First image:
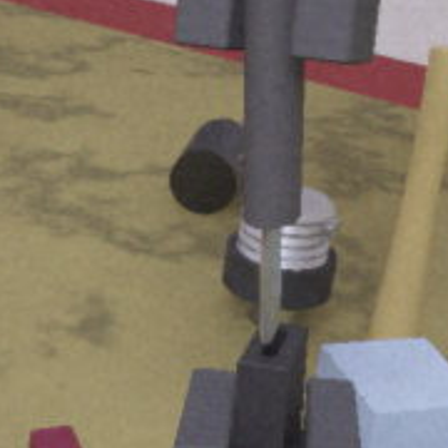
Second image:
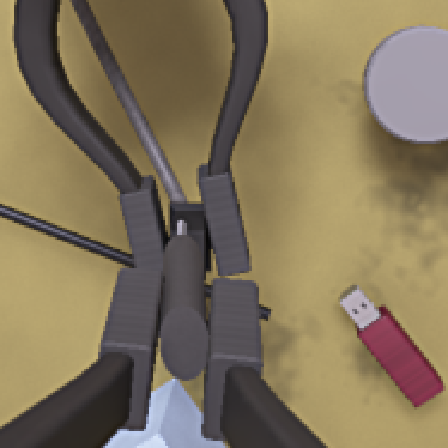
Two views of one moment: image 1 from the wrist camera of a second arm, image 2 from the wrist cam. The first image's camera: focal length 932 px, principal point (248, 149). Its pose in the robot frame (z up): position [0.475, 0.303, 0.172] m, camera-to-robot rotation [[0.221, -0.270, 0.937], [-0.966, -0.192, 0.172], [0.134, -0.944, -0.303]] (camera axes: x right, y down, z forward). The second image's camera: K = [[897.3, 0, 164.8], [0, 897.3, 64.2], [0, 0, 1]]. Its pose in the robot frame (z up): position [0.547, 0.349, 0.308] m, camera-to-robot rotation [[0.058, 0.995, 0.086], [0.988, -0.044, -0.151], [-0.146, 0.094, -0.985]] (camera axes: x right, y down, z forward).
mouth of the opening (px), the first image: (274, 342)
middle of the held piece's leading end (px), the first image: (269, 333)
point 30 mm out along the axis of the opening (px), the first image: (284, 173)
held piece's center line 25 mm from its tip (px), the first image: (272, 182)
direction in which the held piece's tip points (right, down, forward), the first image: [-0.01, 0.97, 0.26]
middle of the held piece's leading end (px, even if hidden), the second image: (182, 236)
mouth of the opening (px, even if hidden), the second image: (187, 263)
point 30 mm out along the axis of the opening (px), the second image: (183, 306)
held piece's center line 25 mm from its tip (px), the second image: (183, 272)
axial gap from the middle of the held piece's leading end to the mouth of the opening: 6 mm
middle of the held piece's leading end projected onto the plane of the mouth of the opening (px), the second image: (183, 230)
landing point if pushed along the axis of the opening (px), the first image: (267, 367)

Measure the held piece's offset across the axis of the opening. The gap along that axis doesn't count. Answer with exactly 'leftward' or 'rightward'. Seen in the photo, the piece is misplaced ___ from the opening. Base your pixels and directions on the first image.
leftward

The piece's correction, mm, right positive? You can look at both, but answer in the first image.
1 mm

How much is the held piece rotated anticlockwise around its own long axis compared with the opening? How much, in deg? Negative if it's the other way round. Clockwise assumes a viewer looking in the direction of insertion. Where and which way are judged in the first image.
+3

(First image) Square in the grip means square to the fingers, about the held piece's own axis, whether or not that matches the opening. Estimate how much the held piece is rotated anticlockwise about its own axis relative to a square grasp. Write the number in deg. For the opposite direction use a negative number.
+9

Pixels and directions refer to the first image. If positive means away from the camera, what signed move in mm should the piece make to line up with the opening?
+8 mm

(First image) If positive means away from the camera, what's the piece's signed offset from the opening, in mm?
-8 mm

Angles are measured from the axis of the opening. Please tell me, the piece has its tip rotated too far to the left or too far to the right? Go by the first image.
Too far to the right.

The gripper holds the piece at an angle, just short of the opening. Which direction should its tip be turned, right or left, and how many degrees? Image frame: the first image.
Left, 2 degrees
